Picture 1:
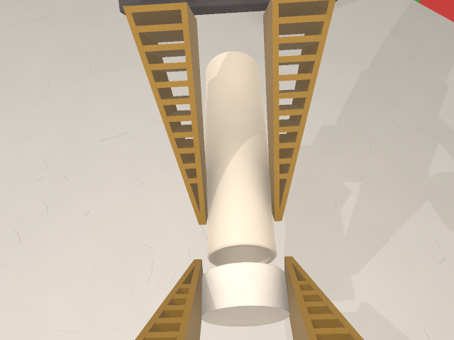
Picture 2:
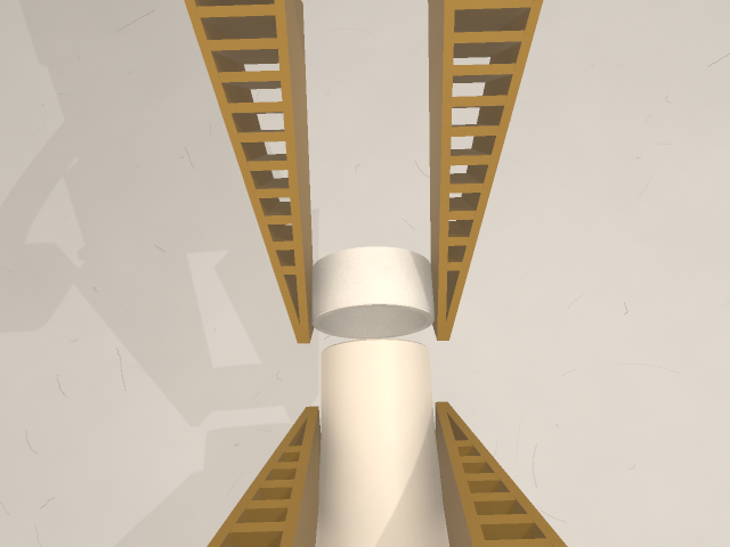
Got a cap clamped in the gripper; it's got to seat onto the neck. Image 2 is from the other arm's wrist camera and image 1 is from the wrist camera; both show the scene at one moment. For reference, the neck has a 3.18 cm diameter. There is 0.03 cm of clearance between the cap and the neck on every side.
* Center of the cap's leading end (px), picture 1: (243, 276)
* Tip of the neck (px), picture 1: (242, 258)
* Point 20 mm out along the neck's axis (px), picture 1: (244, 302)
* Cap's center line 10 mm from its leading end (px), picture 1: (244, 299)
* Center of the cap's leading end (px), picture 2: (373, 323)
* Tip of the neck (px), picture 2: (374, 351)
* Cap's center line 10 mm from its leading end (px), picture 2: (372, 292)
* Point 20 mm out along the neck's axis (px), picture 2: (372, 287)
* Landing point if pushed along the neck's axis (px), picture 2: (374, 351)
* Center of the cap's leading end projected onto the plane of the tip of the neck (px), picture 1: (242, 258)
